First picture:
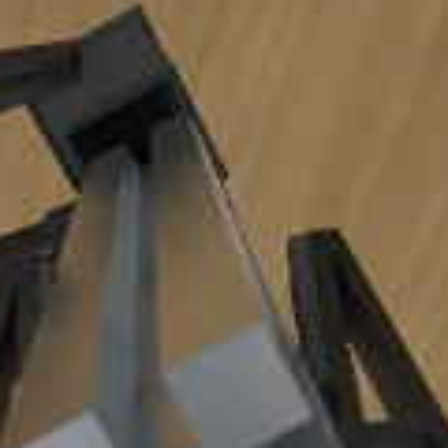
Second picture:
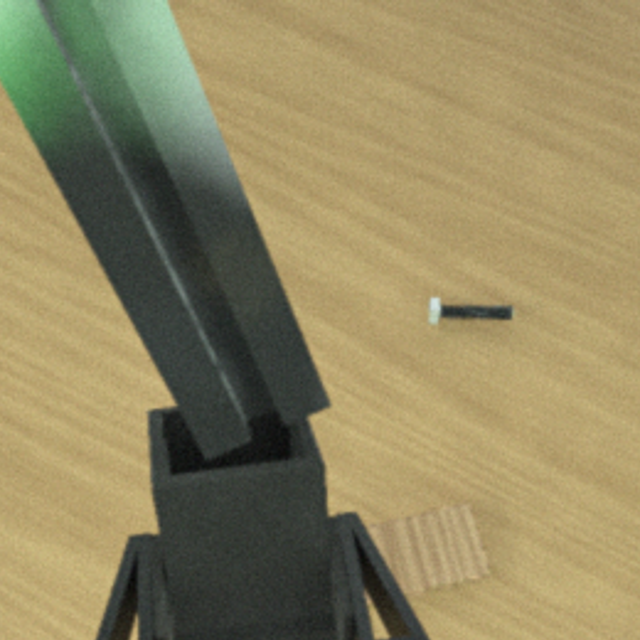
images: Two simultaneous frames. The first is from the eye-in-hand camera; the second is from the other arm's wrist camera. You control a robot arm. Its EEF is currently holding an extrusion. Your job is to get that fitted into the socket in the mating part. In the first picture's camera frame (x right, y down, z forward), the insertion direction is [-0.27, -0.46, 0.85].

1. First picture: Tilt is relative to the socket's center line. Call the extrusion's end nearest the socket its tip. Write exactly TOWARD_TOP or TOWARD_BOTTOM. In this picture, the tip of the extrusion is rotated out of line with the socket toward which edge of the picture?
TOWARD_BOTTOM
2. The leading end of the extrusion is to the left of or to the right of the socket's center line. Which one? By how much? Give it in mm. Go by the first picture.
2.1 mm right
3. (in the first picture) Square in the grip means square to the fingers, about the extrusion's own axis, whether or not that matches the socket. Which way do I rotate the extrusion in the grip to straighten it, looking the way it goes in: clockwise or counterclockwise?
clockwise
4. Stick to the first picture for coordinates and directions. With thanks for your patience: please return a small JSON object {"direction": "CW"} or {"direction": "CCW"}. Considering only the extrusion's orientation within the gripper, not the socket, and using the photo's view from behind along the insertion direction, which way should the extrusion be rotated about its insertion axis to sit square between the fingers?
{"direction": "CW"}
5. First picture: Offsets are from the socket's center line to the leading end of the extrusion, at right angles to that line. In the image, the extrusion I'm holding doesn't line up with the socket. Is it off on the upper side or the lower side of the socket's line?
lower
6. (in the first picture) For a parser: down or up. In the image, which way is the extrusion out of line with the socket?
down
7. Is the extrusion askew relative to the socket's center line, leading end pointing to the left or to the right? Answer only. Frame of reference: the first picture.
right
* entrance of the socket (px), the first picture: (142, 155)
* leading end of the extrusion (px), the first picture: (163, 183)
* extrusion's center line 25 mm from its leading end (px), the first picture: (166, 210)
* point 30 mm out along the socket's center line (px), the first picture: (196, 235)
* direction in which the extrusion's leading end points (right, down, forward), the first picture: [-0.06, -0.25, 0.97]
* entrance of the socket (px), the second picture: (230, 433)
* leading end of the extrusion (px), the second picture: (258, 399)
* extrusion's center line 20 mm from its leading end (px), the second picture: (185, 243)
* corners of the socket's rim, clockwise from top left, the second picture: (161, 413), (287, 396), (307, 457), (166, 476)
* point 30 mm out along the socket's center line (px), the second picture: (197, 160)
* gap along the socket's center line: 3.6 mm
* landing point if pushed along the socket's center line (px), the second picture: (261, 427)
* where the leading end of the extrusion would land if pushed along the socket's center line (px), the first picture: (157, 174)
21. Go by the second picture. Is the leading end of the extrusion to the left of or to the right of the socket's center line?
right
